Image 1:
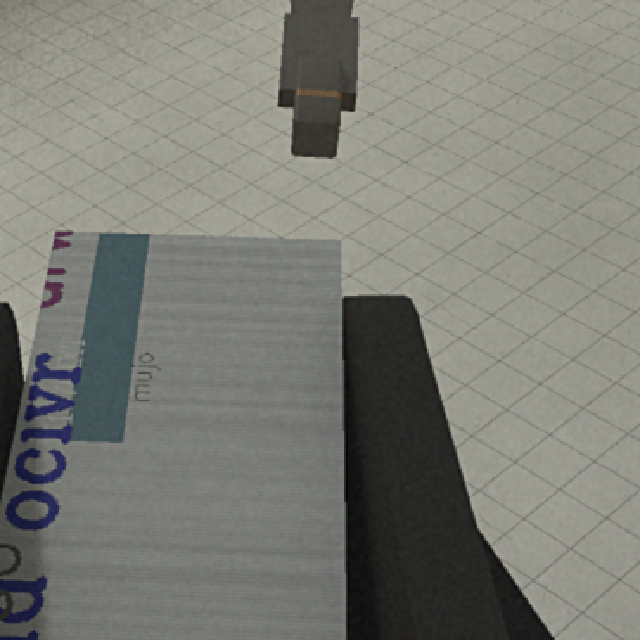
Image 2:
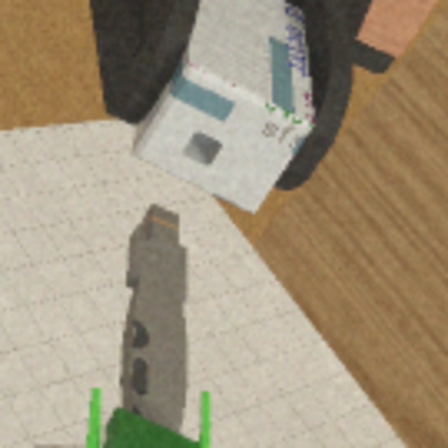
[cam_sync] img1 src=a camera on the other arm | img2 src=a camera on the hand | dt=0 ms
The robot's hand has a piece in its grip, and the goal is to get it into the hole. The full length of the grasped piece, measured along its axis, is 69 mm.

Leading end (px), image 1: (315, 140)
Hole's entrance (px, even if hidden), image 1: (224, 343)
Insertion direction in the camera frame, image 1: [-0.06, 0.73, -0.68]
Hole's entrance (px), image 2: (202, 148)
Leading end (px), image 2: (159, 221)
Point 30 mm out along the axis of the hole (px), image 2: (197, 299)
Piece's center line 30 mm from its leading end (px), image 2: (153, 384)
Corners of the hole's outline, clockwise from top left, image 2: (195, 130), (224, 143), (208, 167), (180, 154)
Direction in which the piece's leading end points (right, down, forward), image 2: [0.05, -0.28, 0.96]
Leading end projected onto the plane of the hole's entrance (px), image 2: (167, 119)
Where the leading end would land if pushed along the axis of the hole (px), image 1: (313, 328)

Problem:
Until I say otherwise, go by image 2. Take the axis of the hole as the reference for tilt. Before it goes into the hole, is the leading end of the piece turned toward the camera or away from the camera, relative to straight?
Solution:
away

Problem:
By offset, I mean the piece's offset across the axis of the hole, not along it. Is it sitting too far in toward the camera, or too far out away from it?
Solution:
Too far in toward the camera

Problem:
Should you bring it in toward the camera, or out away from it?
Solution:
Out away from it

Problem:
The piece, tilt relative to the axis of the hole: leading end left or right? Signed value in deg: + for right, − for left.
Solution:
-1

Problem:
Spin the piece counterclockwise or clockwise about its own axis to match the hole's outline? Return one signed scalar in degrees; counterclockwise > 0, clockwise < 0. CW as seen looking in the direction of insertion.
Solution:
-2

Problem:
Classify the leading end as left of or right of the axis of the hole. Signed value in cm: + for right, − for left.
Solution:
-0.47

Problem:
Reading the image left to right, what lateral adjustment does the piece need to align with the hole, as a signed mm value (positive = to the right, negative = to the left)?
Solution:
+4.7 mm

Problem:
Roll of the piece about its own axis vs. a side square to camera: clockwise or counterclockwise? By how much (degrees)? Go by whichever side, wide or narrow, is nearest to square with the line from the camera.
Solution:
Can't tell exactly from this view: probably between 31° clockwise and 1° counterclockwise. I'd look again from closer, or from another side.

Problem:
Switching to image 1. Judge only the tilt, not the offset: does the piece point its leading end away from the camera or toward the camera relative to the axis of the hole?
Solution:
Away

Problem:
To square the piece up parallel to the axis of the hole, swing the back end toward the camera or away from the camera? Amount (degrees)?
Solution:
Away, 6°
